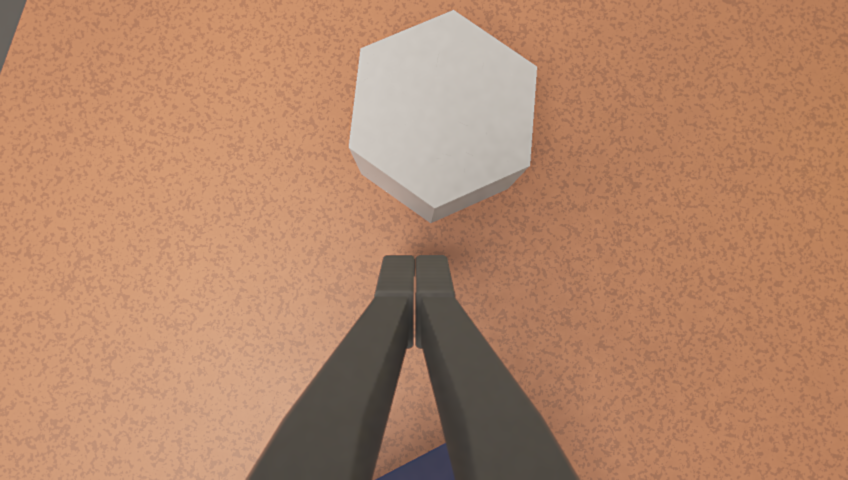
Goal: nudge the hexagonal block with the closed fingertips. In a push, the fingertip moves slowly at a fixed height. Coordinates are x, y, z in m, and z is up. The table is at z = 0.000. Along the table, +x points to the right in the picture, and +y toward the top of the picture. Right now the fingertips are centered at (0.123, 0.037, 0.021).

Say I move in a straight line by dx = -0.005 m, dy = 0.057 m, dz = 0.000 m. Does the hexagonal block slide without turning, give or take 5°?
No

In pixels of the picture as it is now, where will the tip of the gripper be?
(401, 110)

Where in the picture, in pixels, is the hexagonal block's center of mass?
(441, 125)
